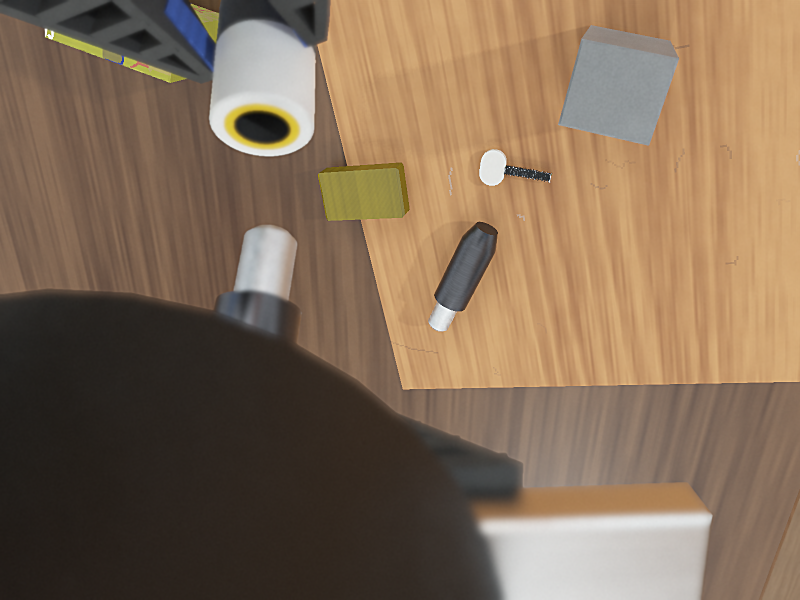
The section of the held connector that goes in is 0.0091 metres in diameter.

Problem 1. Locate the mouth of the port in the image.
x=262, y=127
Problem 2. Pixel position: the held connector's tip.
x=272, y=233
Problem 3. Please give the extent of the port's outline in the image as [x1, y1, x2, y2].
[233, 109, 290, 144]
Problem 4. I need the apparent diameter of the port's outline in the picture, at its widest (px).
58
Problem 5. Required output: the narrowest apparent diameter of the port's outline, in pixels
34
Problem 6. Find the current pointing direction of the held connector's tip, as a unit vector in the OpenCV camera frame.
[0.08, -0.92, 0.38]
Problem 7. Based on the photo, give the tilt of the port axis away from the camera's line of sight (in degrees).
54
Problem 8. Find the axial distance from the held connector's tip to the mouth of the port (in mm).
14
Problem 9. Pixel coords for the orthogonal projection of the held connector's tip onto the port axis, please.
x=258, y=201
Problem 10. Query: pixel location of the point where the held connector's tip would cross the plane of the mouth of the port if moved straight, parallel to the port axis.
x=275, y=164
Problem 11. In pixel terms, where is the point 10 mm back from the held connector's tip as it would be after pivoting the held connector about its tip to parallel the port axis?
x=269, y=286
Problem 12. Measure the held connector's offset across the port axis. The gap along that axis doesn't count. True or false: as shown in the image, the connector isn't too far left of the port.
True
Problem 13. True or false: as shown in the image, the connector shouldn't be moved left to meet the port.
False
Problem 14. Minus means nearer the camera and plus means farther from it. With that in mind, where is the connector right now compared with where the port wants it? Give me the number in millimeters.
+11 mm
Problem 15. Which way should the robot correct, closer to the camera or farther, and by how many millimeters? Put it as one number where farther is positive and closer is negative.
-11 mm
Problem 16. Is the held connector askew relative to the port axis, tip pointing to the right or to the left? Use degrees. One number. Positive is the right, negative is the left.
7
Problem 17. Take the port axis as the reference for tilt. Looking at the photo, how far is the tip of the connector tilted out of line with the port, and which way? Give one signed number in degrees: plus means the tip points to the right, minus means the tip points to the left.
7°
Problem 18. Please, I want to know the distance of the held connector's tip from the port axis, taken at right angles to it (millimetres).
11
